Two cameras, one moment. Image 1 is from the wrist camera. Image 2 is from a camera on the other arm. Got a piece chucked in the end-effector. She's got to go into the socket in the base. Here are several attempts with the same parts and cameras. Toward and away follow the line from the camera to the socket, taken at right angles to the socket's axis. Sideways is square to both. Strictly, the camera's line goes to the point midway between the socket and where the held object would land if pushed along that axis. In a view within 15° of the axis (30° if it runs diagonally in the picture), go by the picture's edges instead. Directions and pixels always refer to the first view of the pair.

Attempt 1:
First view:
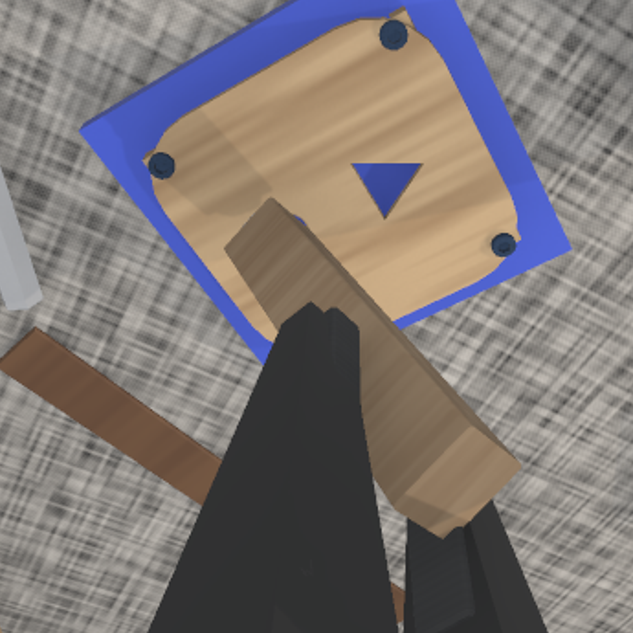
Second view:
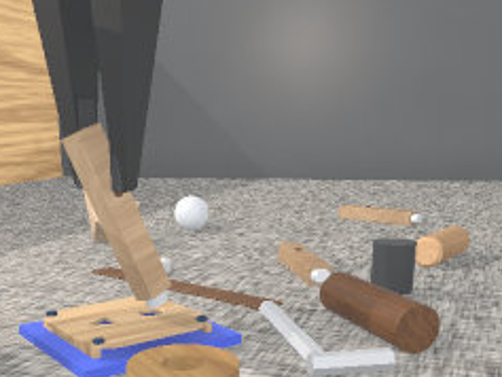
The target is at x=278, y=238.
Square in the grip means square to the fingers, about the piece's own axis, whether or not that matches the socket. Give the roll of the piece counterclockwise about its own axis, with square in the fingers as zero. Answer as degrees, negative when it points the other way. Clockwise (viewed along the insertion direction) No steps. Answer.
2
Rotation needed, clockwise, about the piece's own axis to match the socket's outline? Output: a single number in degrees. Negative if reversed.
13
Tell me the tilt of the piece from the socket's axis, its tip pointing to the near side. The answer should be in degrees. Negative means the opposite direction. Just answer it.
-8
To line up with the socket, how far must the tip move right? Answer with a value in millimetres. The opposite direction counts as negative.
3.7

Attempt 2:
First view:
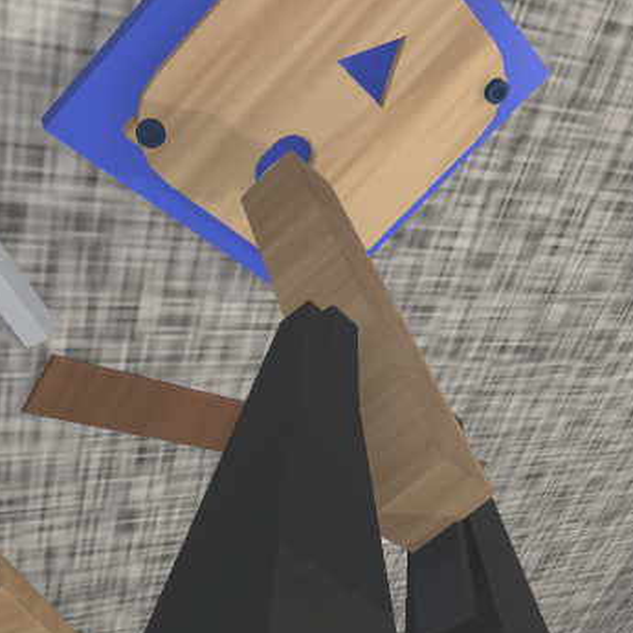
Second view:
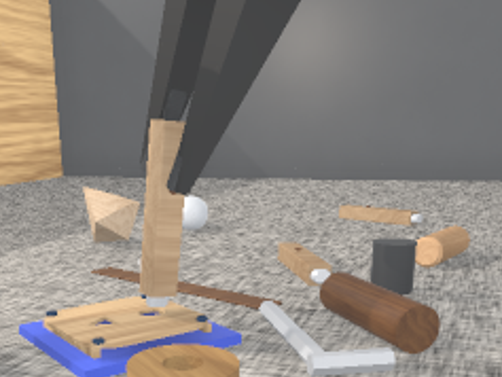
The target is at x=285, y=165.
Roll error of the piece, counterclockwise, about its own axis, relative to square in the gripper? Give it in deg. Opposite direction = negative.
1
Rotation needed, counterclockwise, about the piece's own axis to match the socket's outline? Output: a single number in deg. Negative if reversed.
0
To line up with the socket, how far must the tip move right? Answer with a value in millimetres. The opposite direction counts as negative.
2.1

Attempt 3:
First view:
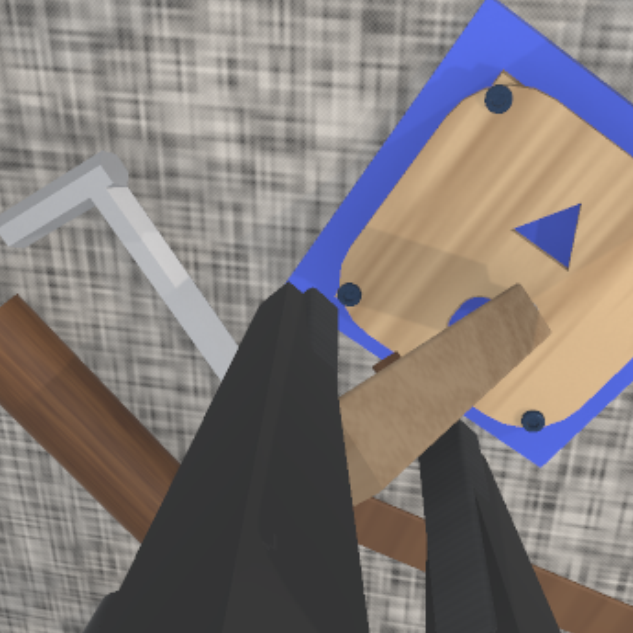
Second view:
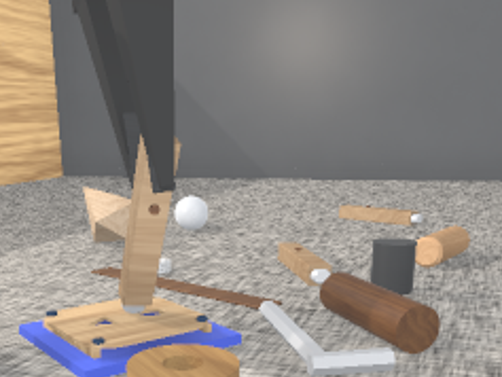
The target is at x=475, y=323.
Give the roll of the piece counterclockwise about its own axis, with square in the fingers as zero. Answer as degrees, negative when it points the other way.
3
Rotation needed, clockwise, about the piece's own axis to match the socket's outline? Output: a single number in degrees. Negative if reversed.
-15
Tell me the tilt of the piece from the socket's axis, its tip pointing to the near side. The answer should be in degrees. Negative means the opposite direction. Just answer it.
-11
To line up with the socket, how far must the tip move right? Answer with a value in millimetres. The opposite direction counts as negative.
-8.0

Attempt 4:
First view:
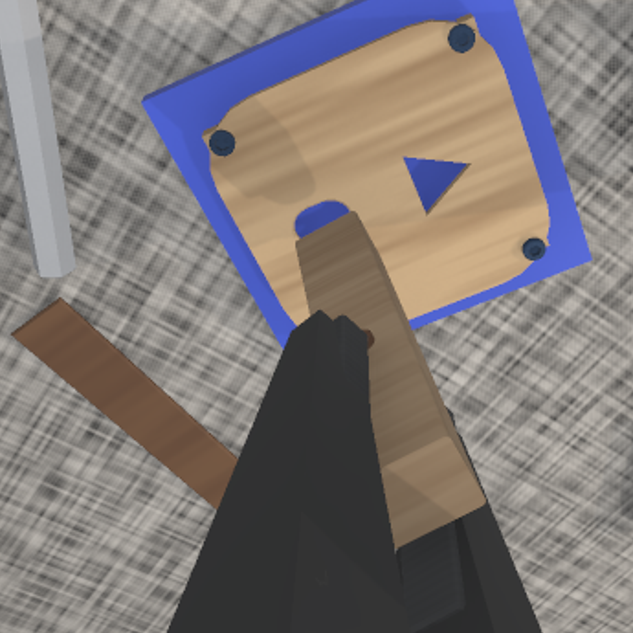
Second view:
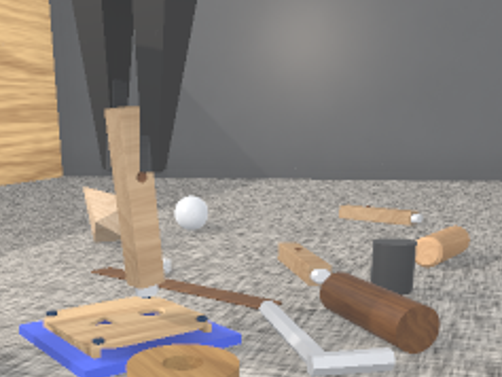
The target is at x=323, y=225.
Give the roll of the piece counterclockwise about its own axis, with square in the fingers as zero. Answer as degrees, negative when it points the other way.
-15
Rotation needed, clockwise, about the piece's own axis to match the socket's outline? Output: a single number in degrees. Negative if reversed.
4
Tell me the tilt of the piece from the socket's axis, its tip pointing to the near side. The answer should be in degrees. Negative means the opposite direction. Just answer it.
-4
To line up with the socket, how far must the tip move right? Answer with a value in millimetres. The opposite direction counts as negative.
-2.0
